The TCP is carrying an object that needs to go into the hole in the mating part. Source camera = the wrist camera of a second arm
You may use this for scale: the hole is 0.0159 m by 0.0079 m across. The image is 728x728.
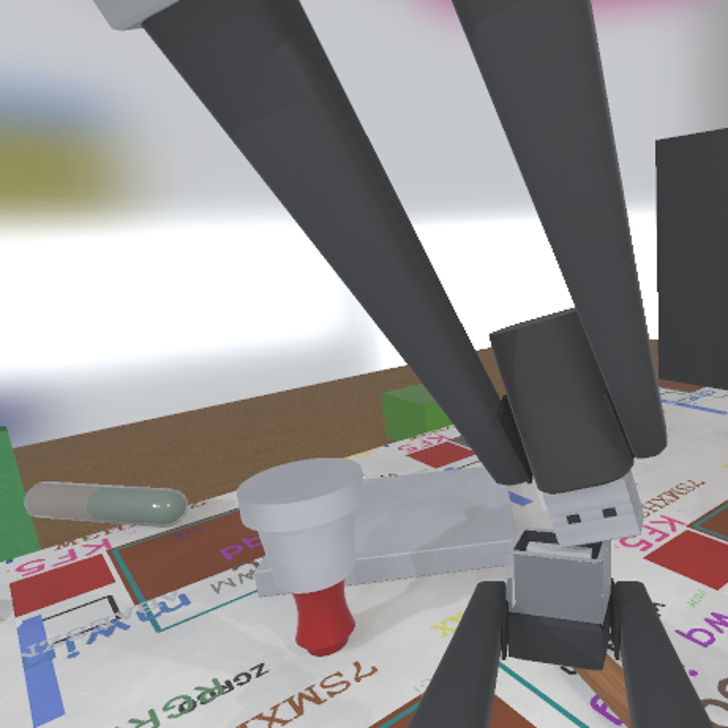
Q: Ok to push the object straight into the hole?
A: No. Tilt the object's rear end 16.3° right and 3.0° towards the camera, pivoting on its tip. Shift the object 8.2 mm left. Then guide it straight in.

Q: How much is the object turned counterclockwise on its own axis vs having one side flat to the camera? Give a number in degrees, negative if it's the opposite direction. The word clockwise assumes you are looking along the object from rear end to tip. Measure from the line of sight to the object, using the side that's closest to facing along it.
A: -17.1
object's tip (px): (603, 532)
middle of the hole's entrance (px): (559, 543)
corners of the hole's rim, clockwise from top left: (524, 529), (604, 537), (597, 559), (512, 550)
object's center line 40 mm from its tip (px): (539, 328)
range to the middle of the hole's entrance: 11.9 cm
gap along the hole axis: 2.6 mm
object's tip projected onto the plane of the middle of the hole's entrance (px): (603, 545)
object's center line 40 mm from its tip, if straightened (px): (604, 319)
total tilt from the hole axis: 16.5°
